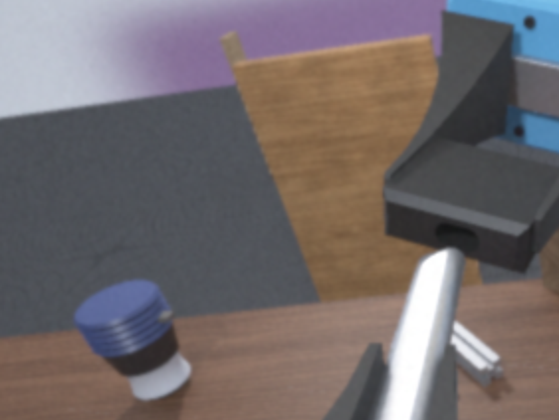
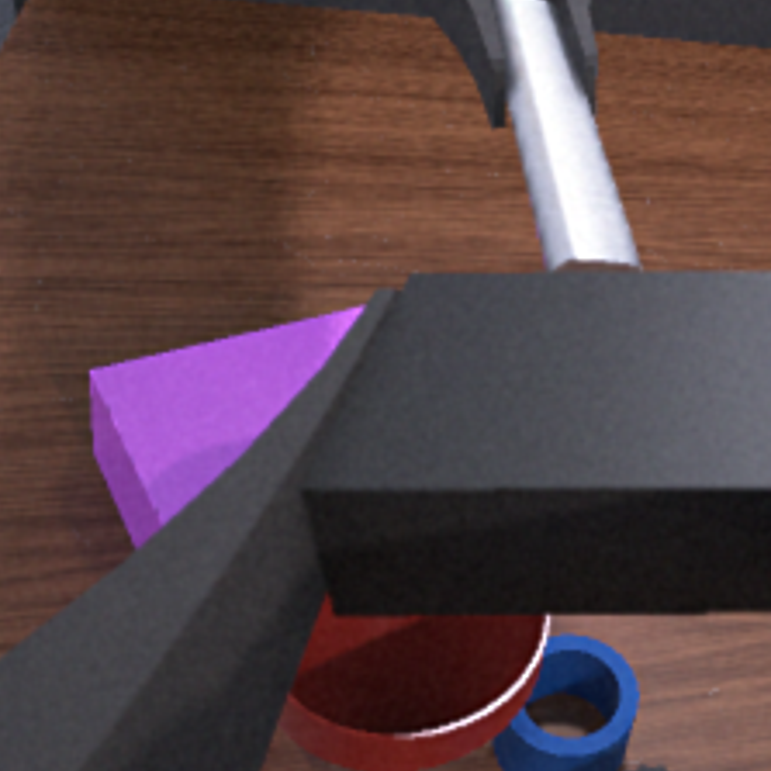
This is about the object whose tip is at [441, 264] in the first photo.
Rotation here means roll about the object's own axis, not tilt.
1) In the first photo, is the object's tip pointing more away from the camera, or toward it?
Away
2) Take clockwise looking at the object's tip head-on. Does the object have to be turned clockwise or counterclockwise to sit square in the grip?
Counterclockwise
